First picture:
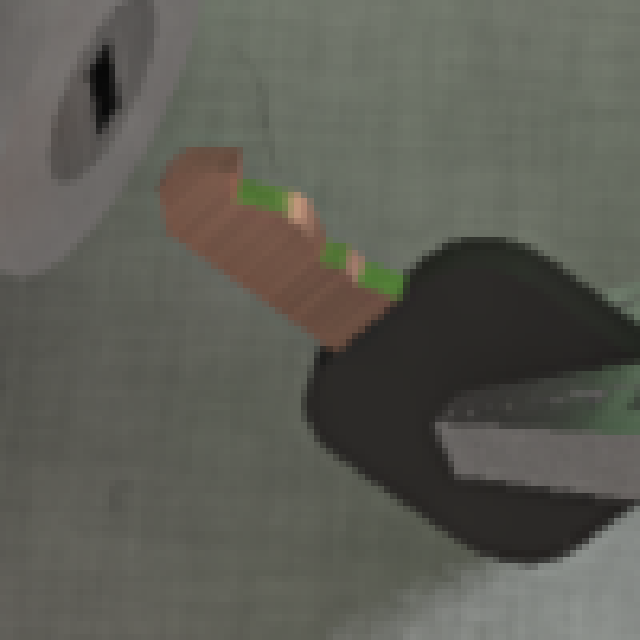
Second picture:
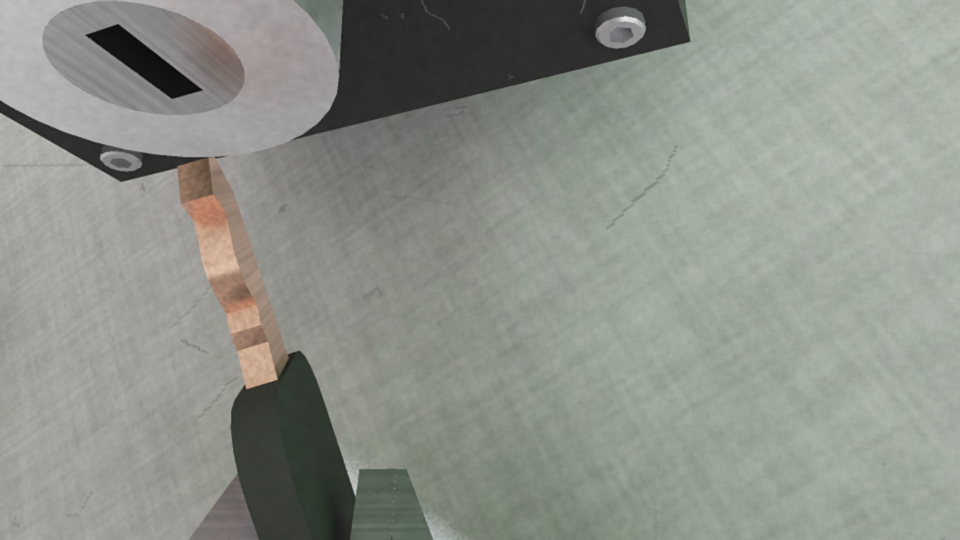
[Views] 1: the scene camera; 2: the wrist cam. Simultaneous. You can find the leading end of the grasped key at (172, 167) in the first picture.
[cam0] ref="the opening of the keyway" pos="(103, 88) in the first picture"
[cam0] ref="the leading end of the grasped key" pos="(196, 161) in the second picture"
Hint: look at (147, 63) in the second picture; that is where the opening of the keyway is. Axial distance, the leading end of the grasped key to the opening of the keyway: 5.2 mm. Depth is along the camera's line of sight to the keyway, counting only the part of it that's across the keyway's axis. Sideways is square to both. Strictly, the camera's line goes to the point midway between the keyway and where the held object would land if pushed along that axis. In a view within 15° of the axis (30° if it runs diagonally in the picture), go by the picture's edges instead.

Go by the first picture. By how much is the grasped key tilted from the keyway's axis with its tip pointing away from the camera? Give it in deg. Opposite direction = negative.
-32

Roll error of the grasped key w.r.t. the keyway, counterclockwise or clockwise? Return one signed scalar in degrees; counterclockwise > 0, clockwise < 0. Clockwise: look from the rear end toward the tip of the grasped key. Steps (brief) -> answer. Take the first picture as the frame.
Across its tip, its midline runs from (162, 176) to (182, 157)
Matched to the keyway, that would run from (164, 170) to (180, 163)
So it's rolled about 24° clockwise
Answer: -24

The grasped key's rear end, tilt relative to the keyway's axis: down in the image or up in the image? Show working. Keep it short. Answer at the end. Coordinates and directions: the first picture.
Tip at (172, 167)
20 mm back along its center line: (388, 321)
If it were straight, that would be at (417, 280)
The difference has a component of 51.1 px down in the image
At about 13.89 px/mm, that's 51.1 / 13.89 = 3.7 mm
Its rear end leans asin(3.7 / 20) = 11° that way, so its tip points up in the image
Answer: down

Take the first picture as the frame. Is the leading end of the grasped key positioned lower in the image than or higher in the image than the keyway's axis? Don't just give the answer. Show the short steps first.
Tip at (172, 167), keyway at (103, 88)
Gap along the axis ≈ 5.2 mm
Pushed straight in, it lands at (110, 138)
Its miss has a component of 42.2 px down in the image
Scale that way ≈ 14.01 px/mm
Offset = 42.2 / 14.01 = 3.0 mm
Answer: lower

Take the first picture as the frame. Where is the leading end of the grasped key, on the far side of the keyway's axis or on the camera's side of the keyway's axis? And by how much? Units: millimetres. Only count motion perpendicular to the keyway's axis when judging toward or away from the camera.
far side, 6.0 mm

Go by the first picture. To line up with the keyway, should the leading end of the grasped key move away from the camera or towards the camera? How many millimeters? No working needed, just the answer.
towards, 6.0 mm

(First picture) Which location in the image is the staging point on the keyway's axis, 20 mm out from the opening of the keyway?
(350, 202)

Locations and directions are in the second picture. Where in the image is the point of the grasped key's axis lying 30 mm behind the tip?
(309, 495)

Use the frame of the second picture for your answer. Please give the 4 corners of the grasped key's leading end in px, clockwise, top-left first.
(177, 166), (208, 157), (215, 157), (184, 166)

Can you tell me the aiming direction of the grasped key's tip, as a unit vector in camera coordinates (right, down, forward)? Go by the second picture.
[-0.28, -0.95, -0.15]

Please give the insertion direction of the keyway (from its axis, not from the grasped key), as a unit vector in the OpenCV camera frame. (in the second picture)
[-0.01, -0.93, 0.37]

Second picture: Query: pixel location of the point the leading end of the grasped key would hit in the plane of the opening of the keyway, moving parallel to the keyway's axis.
(203, 107)
